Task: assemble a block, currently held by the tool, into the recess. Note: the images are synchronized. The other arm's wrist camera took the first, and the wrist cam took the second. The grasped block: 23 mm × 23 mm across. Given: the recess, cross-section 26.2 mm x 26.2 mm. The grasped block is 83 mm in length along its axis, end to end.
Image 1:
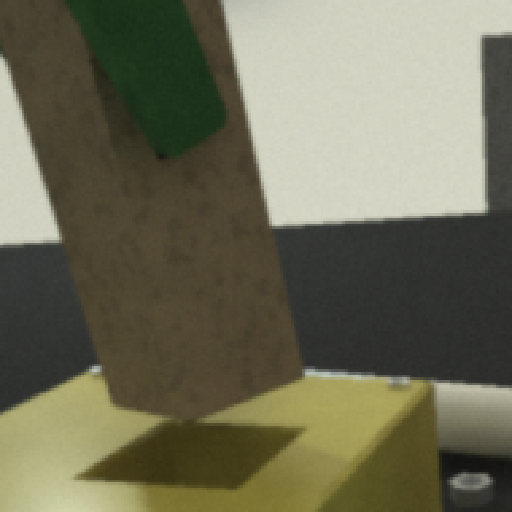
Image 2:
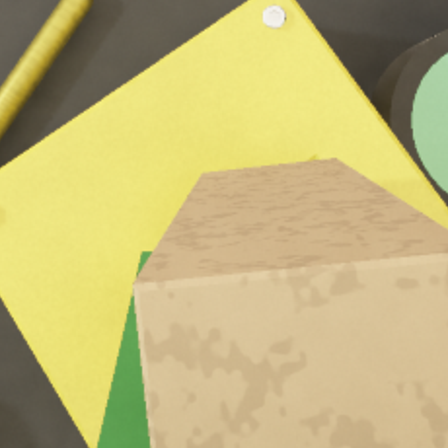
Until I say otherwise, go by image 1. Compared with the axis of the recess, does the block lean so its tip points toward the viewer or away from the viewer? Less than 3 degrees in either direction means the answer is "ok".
ok
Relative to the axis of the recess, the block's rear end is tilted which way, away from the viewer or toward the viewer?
Away
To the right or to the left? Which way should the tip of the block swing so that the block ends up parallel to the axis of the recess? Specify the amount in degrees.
5 degrees left
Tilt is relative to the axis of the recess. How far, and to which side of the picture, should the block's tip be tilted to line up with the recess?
5° to the left
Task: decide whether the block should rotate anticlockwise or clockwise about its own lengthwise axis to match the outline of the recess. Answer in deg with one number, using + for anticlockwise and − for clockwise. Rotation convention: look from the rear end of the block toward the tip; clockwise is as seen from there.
27
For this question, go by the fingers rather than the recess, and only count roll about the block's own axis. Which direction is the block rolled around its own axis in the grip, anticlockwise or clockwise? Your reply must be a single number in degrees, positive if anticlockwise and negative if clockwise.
4
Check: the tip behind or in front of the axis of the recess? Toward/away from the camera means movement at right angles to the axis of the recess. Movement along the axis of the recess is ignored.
Behind
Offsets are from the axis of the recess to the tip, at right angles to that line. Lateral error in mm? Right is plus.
3.5 mm
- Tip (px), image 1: [209, 393]
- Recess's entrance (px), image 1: [196, 452]
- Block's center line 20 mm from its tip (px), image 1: [177, 272]
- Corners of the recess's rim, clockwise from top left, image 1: [79, 477], [165, 422], [302, 429], [233, 487]
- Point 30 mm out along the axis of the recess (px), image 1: [164, 265]
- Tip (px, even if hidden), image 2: [277, 233]
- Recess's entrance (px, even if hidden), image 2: [299, 264]
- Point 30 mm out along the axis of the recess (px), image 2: [329, 294]
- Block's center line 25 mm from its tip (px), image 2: [285, 264]
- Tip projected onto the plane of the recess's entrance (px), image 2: [273, 229]
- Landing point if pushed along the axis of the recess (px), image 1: [216, 436]
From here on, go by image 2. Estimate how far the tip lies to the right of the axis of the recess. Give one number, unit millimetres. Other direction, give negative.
-4.5
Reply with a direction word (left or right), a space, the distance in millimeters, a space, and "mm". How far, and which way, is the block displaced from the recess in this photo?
left 4.5 mm
